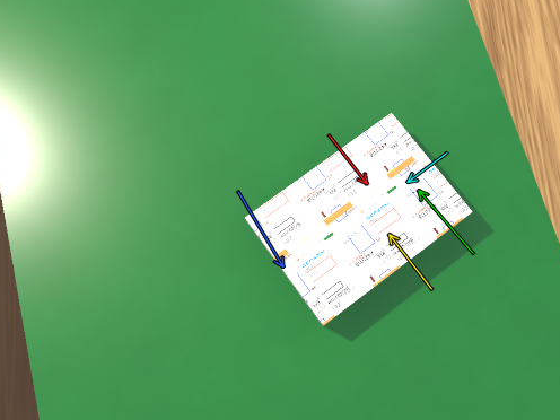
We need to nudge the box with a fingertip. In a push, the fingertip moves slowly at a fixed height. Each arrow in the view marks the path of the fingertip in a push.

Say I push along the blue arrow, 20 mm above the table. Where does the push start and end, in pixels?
From (238, 191) to (283, 267)

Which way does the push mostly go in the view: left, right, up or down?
down

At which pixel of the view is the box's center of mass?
(357, 218)

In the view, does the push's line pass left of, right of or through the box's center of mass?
Left of it

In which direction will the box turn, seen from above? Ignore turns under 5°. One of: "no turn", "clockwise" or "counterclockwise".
counterclockwise
